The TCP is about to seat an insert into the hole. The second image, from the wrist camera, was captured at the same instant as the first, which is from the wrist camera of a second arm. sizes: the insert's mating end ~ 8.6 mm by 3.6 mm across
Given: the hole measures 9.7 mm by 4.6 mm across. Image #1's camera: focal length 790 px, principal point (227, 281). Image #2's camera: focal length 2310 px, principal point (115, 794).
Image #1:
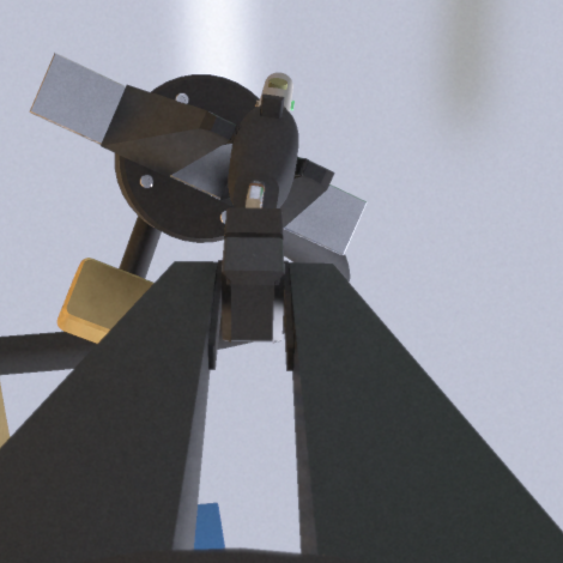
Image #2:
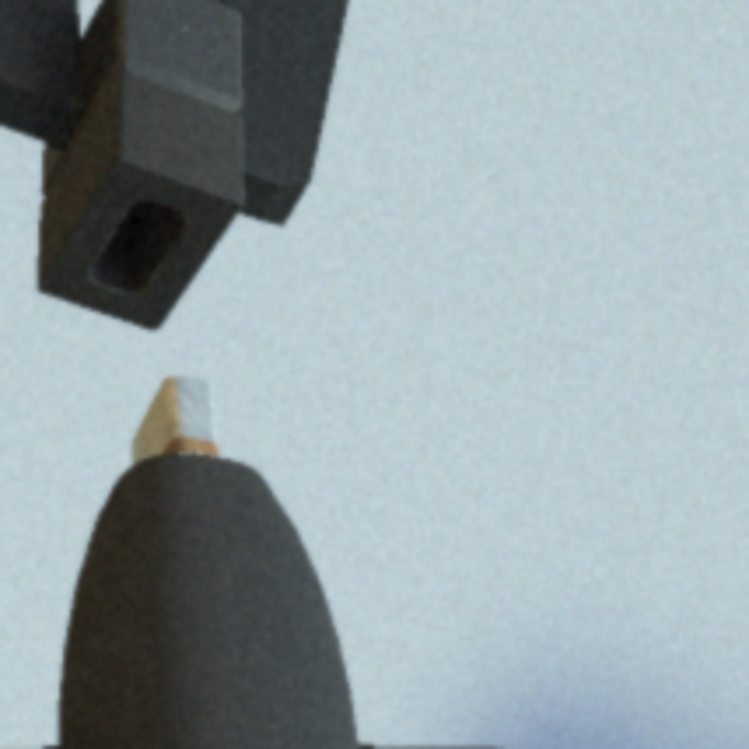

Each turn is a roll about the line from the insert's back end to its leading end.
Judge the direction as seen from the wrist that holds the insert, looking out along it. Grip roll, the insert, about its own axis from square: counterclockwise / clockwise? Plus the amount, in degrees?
21° clockwise
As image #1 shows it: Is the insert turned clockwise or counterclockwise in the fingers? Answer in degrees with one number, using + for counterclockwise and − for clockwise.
21
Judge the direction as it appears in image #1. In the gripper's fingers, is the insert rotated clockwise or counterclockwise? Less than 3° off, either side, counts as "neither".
counterclockwise
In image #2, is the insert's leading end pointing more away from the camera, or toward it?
away
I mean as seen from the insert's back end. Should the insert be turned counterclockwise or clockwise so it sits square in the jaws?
counterclockwise
